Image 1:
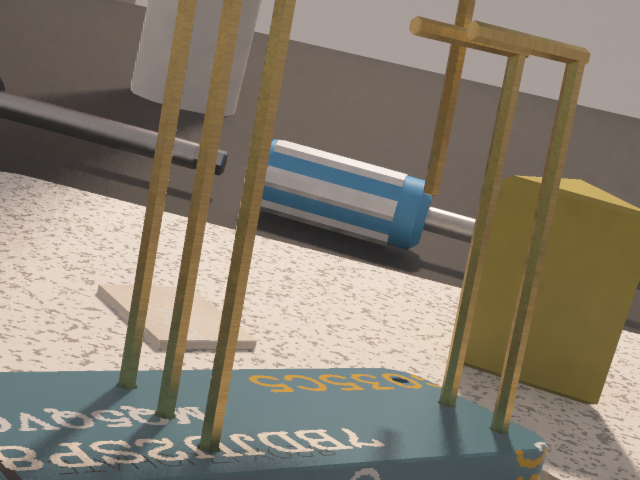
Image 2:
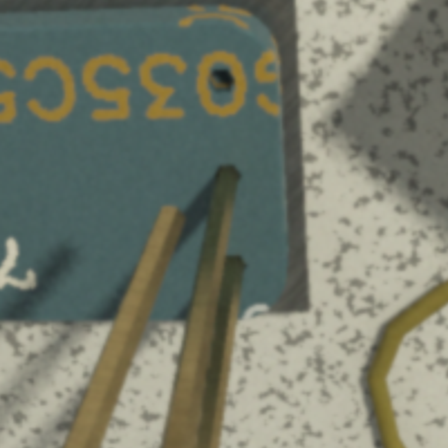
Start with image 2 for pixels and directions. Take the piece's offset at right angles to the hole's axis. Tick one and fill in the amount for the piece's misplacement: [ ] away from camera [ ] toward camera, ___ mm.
Away from camera, 1 mm
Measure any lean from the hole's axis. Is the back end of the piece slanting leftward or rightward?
It slants leftward.
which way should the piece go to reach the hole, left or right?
right
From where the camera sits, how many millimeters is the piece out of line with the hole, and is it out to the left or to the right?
2 mm, to the left
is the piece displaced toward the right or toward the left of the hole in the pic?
toward the left
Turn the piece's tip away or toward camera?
away
